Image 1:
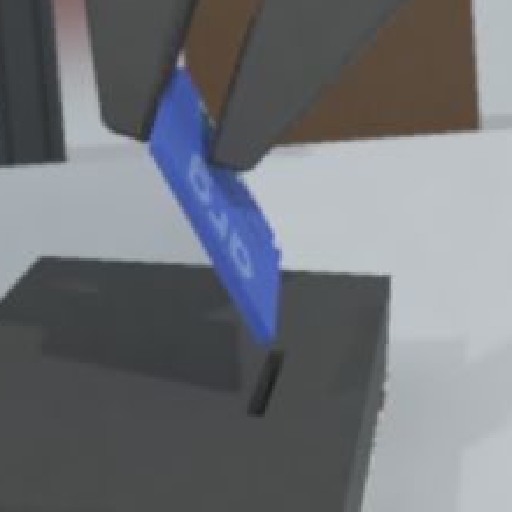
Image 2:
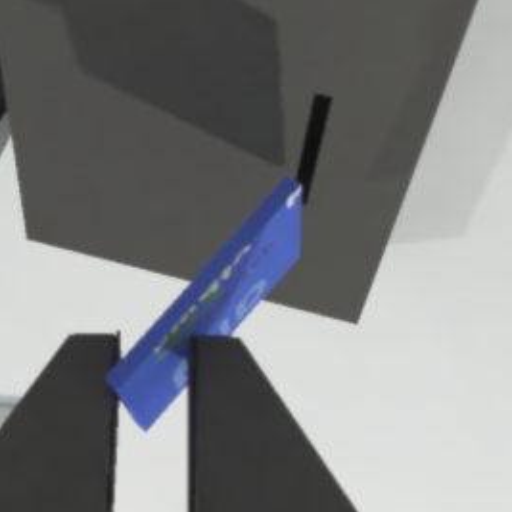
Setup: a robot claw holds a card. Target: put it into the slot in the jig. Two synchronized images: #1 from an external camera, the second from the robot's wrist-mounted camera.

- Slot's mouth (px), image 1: (266, 382)
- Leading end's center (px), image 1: (271, 295)
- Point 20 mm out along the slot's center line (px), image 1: (272, 241)
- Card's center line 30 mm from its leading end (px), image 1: (171, 116)
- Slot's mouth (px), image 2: (310, 153)
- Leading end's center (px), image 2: (294, 217)
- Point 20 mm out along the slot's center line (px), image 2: (280, 274)
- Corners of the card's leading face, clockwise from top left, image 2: (288, 173), (302, 184), (300, 255), (288, 246)
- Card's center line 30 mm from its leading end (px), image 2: (138, 395)
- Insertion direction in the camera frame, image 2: [0.26, -0.75, 0.61]
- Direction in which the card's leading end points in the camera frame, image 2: [0.67, -0.69, 0.28]
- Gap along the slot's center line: 12.0 mm
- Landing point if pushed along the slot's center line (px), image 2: (311, 147)
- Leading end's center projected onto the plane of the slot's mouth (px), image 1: (268, 379)

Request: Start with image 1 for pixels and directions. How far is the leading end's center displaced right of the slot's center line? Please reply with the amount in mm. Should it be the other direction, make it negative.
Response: 0.2

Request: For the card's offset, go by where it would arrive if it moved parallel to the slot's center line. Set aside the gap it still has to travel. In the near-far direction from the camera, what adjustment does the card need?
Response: Move it nearer the camera.

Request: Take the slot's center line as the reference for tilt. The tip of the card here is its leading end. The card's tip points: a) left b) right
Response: b

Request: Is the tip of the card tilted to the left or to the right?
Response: The tip is tilted to the right.

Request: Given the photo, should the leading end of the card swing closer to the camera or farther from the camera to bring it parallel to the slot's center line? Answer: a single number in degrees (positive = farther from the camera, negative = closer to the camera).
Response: -12

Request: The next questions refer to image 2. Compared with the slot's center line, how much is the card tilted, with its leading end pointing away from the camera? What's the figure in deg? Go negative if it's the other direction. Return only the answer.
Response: -15

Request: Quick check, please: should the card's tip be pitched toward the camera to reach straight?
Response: No
